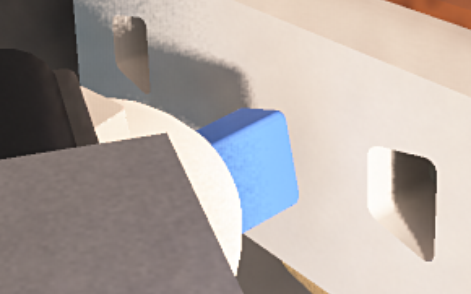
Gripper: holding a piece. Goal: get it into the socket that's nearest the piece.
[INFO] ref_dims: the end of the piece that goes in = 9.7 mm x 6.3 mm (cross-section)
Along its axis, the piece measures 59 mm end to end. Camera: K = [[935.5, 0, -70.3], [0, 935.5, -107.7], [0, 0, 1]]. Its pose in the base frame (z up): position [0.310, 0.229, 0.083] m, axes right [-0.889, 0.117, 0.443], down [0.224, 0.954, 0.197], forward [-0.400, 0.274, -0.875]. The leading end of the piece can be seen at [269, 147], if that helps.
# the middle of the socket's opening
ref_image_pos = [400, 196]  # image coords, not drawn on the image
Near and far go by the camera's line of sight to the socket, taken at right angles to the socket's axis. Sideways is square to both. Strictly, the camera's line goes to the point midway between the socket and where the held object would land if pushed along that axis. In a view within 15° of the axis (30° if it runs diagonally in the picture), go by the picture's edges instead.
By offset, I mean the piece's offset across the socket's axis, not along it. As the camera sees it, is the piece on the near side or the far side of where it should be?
the far side

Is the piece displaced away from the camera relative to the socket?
Yes

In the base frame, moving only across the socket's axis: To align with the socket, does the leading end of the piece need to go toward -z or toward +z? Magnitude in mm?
+z, 11.2 mm

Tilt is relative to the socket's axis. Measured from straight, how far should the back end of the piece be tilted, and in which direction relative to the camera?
3°, toward the camera

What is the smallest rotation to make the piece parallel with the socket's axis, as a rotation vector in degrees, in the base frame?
[0, 0, -4]

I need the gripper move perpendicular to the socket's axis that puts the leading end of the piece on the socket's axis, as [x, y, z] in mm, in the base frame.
[0.0, 1.0, 11.2]

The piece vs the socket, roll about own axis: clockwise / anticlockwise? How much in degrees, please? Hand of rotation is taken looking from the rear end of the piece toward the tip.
Anticlockwise, 7°

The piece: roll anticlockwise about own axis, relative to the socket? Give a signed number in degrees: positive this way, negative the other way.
+7

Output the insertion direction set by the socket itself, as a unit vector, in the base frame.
[-1.00, 0.00, 0.00]

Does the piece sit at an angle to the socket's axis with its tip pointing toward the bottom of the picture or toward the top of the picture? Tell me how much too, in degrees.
Up, 3°

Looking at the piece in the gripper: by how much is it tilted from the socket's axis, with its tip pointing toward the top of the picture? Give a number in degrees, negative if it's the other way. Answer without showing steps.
+3
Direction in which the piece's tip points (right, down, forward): [0.88, -0.28, 0.38]
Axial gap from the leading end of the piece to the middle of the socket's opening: 4.2 mm
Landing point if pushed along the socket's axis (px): [300, 133]
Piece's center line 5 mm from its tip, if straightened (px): [229, 164]
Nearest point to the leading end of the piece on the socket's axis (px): [367, 213]
